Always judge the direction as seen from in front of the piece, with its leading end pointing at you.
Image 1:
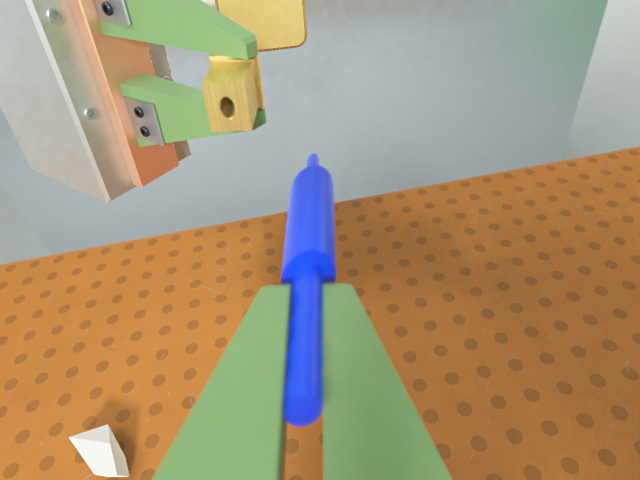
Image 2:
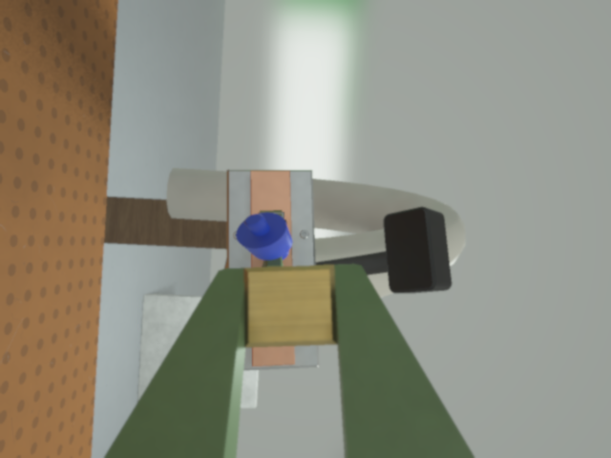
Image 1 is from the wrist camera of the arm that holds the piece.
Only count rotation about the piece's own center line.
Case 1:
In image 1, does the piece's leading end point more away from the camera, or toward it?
away

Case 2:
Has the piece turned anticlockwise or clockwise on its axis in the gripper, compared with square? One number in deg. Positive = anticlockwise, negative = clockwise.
16

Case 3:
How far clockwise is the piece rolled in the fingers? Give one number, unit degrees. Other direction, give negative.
-16
